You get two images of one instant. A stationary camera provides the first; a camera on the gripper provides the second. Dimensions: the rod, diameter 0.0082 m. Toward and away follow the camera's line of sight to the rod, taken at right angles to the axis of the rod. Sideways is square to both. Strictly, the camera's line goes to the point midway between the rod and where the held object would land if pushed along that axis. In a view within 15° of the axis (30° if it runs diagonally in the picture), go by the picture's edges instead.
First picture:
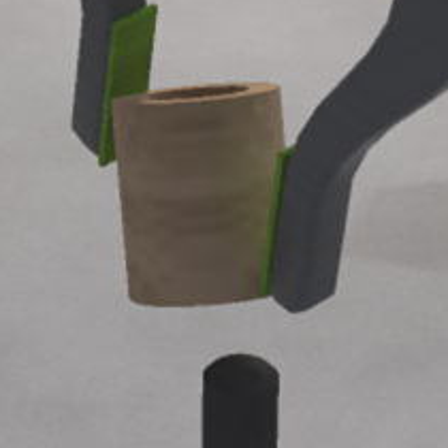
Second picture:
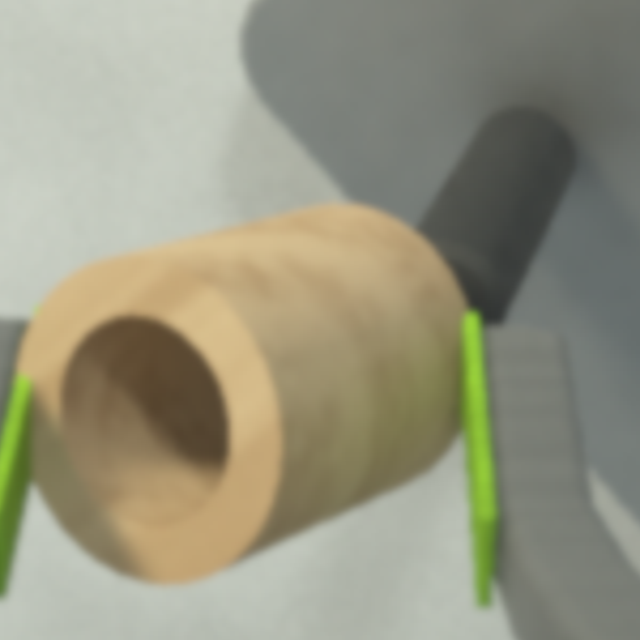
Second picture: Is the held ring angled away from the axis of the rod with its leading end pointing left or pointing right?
right
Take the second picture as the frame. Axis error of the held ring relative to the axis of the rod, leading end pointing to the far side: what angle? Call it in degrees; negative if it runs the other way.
1
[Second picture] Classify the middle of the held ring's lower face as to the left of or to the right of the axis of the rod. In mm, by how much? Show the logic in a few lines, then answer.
Leading end at (351, 347), rod at (442, 304)
Gap along the axis ≈ 7.5 mm
Pushed straight on, it lands at (380, 301)
Its miss has a component of 55.2 px left
Scale that way ≈ 15.38 px/mm
Offset = 55.2 / 15.38 = 3.6 mm
Final answer: left, 3.6 mm
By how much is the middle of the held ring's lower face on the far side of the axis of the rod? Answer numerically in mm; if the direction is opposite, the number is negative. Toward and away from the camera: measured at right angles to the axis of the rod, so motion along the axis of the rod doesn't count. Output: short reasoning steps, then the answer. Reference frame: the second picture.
The second picture: leading end at (351, 347), rod at (442, 304)
The first picture: leading end at (213, 293), rod at (241, 368)
Let g be the gap along the axis, d the offset away from the second picture's camera, and s the offset to the right in the second picture
s ≈ -3.6 mm
In the second picture it looks 5.0 mm out along the axis: 0.44 g + 0.9 d + 0.02 s = 5.0
In the first picture it looks 7.9 mm out along the axis: 0.87 g - 0.16 d - 0.46 s = 7.9
Solving: g = 7.5 mm, d = 2.0 mm
Final answer: 2.0
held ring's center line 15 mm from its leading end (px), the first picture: (200, 153)
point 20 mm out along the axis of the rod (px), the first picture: (244, 200)
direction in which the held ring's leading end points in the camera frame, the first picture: [0.09, 1.00, 0.02]
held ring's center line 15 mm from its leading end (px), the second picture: (212, 396)
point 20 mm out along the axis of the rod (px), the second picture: (368, 439)
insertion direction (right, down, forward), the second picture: [0.25, -0.28, 0.93]
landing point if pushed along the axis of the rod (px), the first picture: (212, 355)
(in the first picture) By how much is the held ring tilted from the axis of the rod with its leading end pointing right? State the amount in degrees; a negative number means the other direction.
6
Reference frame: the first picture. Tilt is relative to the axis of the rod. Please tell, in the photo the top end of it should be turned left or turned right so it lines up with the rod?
right
